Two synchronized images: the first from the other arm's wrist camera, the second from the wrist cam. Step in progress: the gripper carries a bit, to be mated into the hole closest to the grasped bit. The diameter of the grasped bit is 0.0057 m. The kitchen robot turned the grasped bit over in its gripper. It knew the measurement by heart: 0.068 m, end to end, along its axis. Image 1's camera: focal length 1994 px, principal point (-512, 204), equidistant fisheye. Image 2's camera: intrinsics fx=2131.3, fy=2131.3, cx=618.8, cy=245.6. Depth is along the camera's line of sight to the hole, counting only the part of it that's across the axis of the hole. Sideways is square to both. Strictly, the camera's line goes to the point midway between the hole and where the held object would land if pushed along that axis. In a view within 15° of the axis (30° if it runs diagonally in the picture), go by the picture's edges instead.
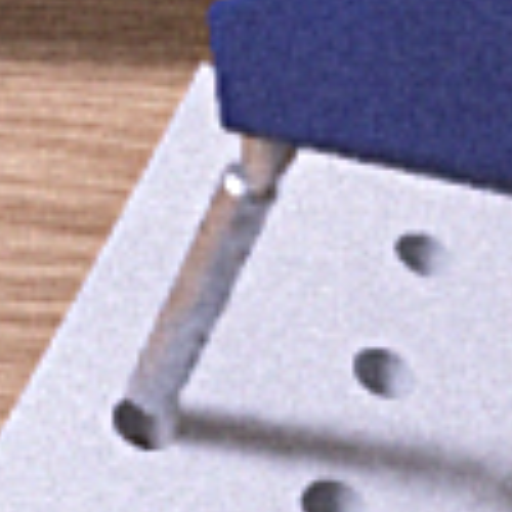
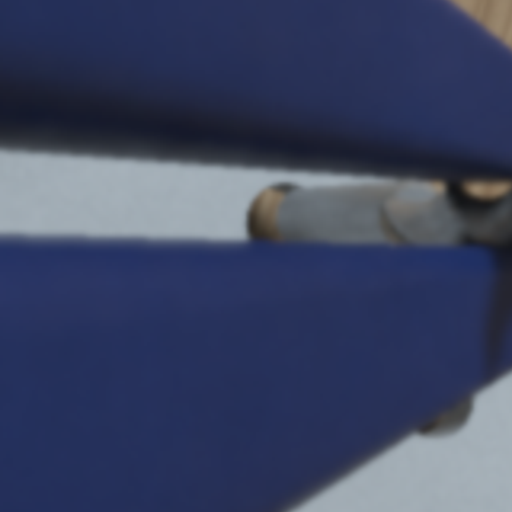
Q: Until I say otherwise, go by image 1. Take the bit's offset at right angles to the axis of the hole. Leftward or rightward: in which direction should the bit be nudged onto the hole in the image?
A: Rightward

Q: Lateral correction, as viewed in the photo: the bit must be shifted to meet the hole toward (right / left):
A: Right

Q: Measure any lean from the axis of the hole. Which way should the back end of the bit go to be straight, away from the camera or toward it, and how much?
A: Toward the camera, 2 degrees.

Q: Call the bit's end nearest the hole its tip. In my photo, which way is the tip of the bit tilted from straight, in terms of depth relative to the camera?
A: Toward the camera

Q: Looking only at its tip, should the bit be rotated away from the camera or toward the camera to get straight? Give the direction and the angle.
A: Away from the camera, 2°

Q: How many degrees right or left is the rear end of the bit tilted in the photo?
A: 3° right.

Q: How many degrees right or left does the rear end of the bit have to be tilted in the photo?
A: 3° left.
